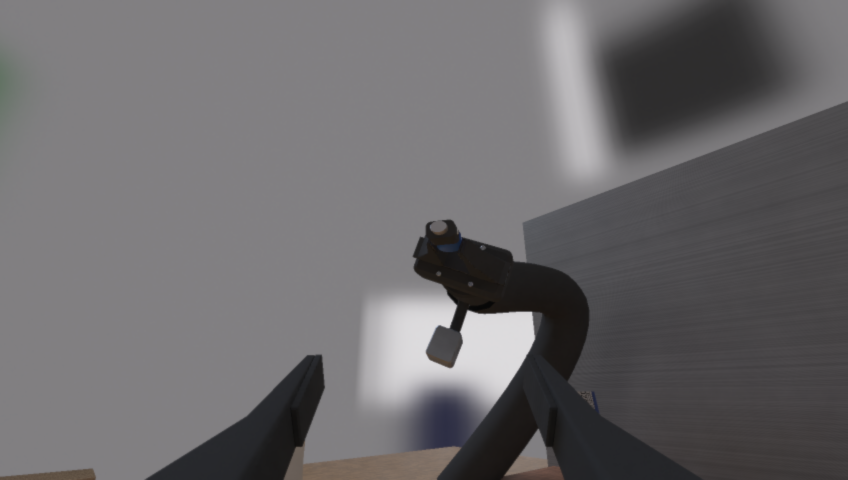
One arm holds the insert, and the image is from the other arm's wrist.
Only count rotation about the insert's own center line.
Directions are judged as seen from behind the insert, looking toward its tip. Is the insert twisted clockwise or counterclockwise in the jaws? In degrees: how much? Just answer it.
clockwise, 22°

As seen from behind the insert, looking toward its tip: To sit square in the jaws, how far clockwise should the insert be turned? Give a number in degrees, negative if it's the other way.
-22
